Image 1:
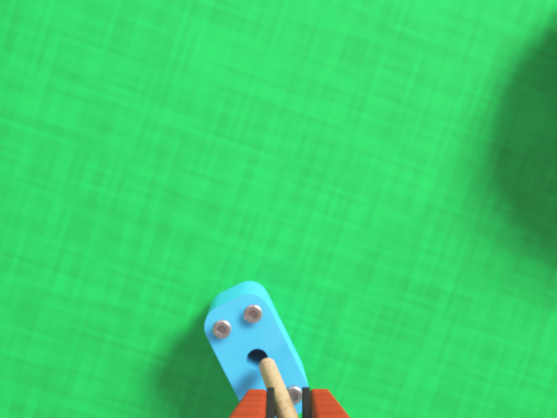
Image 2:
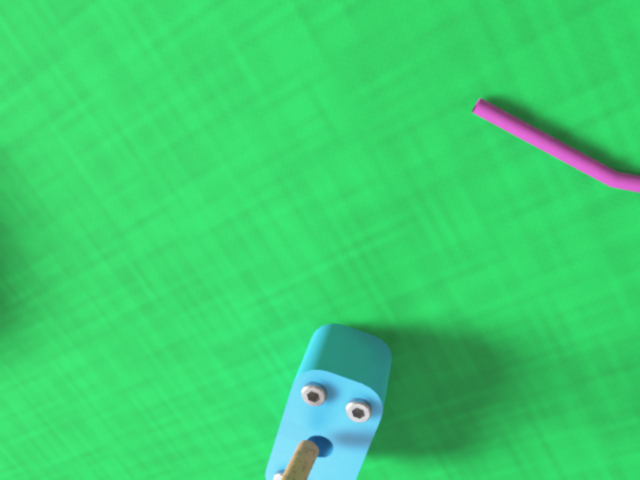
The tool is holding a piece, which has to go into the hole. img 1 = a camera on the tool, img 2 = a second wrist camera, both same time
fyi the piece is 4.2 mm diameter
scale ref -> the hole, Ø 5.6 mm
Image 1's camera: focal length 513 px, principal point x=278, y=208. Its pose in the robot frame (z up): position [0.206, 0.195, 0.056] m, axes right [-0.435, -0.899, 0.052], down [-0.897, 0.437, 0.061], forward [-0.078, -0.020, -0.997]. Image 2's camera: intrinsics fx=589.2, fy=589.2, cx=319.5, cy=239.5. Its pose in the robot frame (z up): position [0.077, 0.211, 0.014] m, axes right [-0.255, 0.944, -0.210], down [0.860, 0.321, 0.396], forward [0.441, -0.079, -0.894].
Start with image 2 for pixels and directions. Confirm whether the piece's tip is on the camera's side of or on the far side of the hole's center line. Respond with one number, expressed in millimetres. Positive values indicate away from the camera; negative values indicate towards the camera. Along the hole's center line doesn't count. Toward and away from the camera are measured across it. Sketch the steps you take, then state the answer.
Image 2: tip at x=308, y=448, hole at x=319, y=446
Image 1: tip at x=267, y=365, hole at x=257, y=359
Let g be the gap along the axis, d the offset away from image 2's camera, and s the offset to the right in image 2
s ≈ -1.9 mm
In image 2 it looks 1.0 mm out along the axis: 0.7 g + 0.71 d + 0.01 s = 1.0
In image 1 it looks 1.6 mm out along the axis: 0.34 g - 0.84 d + 0.41 s = 1.6
Solving: g = 3.1 mm, d = -1.6 mm
So: -1.6

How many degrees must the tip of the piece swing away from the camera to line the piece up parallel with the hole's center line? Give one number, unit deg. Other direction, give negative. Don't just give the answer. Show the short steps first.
If it were straight, the piece would be seen about 45° from end-on
It's seen about 42° from end-on
Its back end leans 45 - 42 = 3° towards the camera, so its tip points away from the camera
So: -3

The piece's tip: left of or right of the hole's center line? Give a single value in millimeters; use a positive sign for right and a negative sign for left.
-1.9

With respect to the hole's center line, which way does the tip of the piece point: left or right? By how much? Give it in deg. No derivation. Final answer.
right, 6°
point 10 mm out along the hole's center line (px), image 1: x=257, y=374
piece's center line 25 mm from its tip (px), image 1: x=284, y=410
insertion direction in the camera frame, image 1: [-0.05, -0.06, 1.00]
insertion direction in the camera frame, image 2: [0.21, -0.40, 0.89]
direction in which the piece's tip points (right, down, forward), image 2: [0.29, -0.32, 0.90]
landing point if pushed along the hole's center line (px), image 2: x=312, y=437
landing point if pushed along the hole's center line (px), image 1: x=266, y=361

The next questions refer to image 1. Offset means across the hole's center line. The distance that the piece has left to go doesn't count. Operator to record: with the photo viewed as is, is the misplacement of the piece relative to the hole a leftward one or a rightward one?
Rightward

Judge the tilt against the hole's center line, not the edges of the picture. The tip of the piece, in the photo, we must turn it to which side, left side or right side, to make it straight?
right

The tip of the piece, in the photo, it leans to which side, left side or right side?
left
